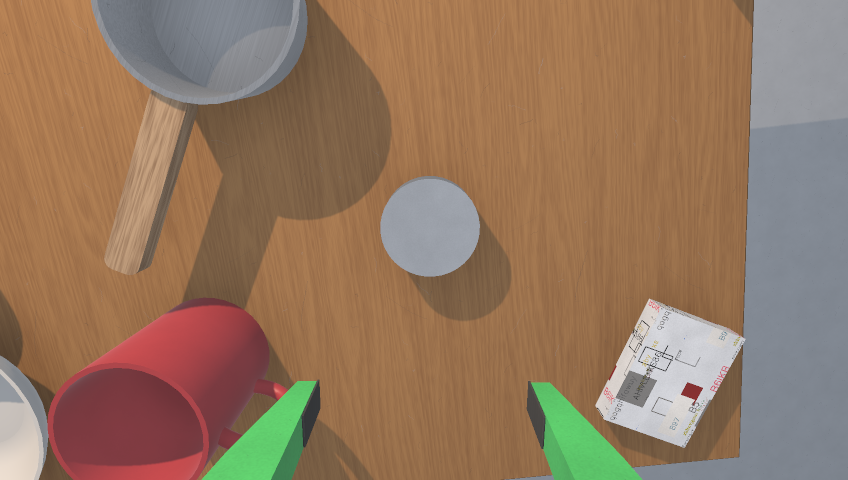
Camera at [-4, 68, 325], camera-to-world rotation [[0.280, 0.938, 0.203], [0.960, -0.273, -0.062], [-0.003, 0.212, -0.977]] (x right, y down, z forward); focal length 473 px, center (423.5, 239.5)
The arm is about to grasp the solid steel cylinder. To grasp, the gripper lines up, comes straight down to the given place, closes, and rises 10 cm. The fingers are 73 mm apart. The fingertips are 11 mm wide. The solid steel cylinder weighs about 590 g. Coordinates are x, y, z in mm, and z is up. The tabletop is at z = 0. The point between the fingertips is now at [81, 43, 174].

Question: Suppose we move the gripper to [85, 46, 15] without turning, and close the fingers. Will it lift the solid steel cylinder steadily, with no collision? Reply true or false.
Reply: false

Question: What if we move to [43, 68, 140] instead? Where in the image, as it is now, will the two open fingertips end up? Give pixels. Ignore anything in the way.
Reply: [366, 252] and [548, 253]

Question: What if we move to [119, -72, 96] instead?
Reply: [175, 432] and [308, 433]
